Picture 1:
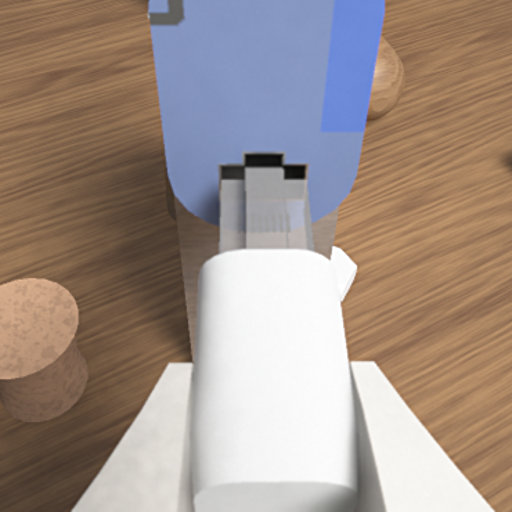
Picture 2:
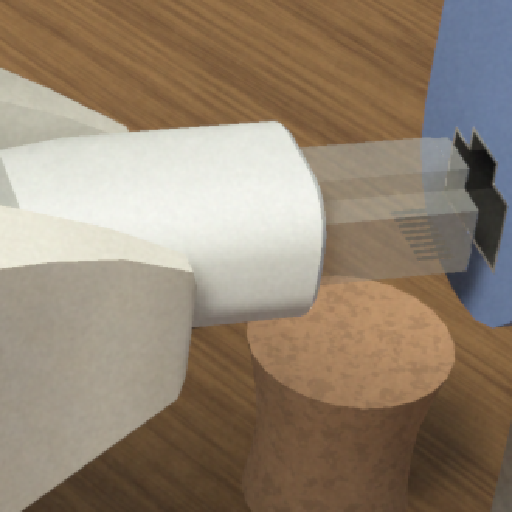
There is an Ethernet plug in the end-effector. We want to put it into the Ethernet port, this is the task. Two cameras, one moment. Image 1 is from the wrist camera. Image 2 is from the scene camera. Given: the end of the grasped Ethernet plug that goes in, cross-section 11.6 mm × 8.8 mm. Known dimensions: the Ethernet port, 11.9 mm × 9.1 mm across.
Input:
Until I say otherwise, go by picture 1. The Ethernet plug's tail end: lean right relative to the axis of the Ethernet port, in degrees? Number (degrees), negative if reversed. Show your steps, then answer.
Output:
Leading end at [263, 195]
30 mm back along its center line: [271, 398]
If it were straight, that would be at [271, 398]
The difference has a component of 0.1 px left
At about 9.39 px/mm, that's 0.1 / 9.39 = 0.0 mm
Its tail end leans asin(0.0 / 30) = 0° that way
Answer: 0
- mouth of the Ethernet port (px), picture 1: [263, 182]
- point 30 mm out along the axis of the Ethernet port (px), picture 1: [270, 377]
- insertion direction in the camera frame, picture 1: [-0.01, -0.70, 0.71]
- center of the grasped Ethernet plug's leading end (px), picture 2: [450, 202]
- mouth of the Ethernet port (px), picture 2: [475, 199]
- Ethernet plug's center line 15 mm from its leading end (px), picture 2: [294, 217]
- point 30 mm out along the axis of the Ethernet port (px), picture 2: [156, 228]
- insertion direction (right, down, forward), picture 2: [0.94, -0.07, 0.33]
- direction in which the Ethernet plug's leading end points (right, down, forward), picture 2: [0.94, -0.07, 0.33]
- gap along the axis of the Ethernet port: 2.4 mm
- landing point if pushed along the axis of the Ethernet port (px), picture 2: [474, 200]
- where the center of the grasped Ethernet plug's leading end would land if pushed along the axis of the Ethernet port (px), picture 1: [263, 183]
